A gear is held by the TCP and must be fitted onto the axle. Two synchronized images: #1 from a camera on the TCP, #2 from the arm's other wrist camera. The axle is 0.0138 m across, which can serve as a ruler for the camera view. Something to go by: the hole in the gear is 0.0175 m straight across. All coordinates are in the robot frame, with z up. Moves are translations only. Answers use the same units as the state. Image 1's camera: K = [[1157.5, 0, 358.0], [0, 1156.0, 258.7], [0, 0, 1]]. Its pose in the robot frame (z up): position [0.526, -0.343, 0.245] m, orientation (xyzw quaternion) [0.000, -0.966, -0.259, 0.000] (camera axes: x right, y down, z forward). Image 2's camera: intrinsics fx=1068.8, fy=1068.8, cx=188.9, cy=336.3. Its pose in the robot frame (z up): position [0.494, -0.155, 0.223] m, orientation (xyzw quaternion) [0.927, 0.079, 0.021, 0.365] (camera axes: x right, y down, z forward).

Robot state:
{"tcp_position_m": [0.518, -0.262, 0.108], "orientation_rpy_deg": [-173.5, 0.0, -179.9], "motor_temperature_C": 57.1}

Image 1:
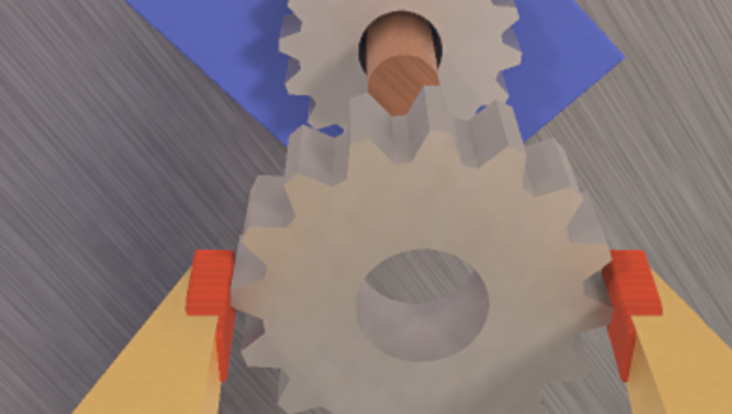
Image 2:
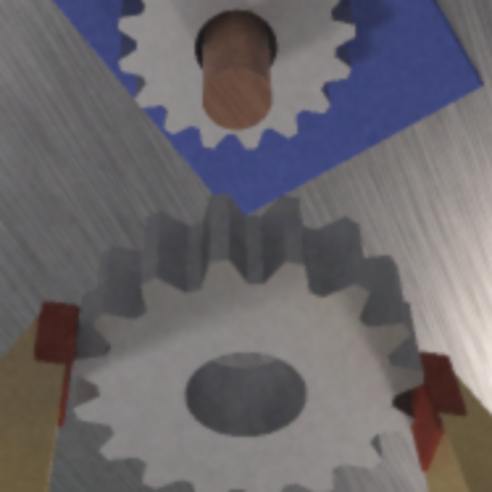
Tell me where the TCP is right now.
[0.518, -0.262, 0.108]
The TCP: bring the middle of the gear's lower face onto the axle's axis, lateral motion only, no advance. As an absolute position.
[0.518, -0.261, 0.108]
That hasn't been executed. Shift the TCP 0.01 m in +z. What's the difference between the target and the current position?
[0.000, 0.000, 0.010]
